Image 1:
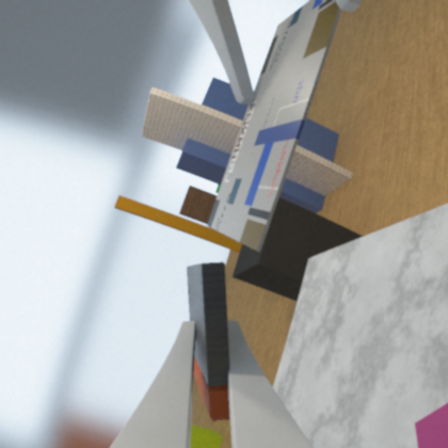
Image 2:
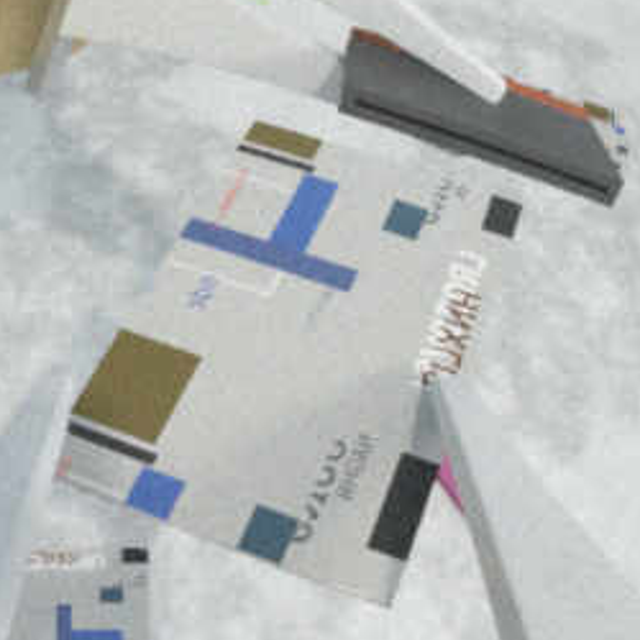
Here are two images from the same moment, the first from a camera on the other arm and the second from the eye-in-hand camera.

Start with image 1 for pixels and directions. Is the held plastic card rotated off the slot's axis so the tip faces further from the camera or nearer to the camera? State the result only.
Further

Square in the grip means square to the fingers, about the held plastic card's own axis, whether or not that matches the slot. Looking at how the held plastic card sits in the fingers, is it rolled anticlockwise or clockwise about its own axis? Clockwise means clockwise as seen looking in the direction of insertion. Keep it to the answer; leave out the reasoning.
Clockwise

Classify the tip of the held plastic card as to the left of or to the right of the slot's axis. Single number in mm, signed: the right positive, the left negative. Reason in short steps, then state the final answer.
Tip at (228, 236), slot at (201, 264)
Gap along the axis ≈ 8.0 mm
Pushed straight in, it lands at (229, 262)
Its miss has a component of 27.9 px to the right
Scale that way ≈ 3.03 px/mm
Offset = 27.9 / 3.03 = 9.2 mm
=> 9.2

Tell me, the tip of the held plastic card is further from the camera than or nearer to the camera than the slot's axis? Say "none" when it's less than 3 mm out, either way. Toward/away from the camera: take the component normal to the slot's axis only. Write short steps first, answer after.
Image 1: tip at (228, 236), slot at (201, 264)
Image 2: tip at (387, 160), slot at (485, 146)
Let g be the gap along the axis, d the offset away from image 1's camera, and s the offset to the right in image 1
s ≈ 9.2 mm
In image 1 it looks 8.2 mm out along the axis: 1.0 g - 0.01 d = 8.2
In image 2 it looks -18.9 mm across the axis (right is positive): 0.72 d - 0.69 s = -18.9
Solving: g = 8.0 mm, d = -17.4 mm
=> Nearer

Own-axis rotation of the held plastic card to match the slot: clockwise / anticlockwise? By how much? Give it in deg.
8° clockwise

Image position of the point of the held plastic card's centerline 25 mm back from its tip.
(254, 160)

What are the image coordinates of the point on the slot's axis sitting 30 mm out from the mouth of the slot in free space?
(197, 180)

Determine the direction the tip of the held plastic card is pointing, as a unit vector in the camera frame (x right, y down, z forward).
[-0.32, 0.92, 0.25]

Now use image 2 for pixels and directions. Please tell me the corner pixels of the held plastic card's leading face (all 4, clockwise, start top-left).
(262, 120), (516, 201), (515, 205), (261, 124)

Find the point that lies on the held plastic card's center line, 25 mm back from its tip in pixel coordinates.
(346, 246)

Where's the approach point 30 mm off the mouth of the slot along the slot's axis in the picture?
(502, 210)

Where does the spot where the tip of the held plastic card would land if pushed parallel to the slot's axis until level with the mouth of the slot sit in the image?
(386, 145)
